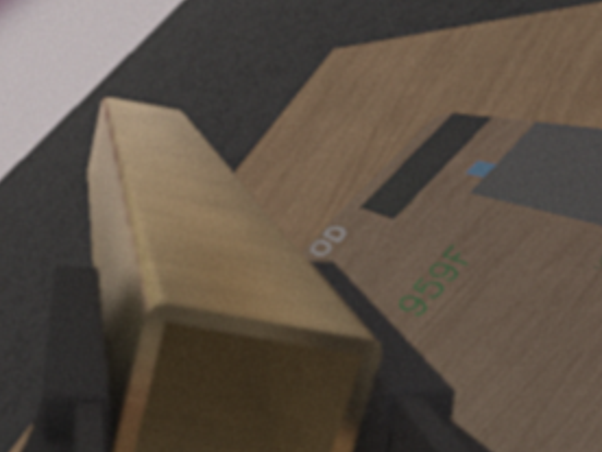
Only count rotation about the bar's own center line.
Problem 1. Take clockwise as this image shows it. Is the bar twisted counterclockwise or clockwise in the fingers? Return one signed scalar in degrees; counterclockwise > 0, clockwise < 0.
-12

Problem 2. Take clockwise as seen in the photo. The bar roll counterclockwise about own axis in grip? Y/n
No
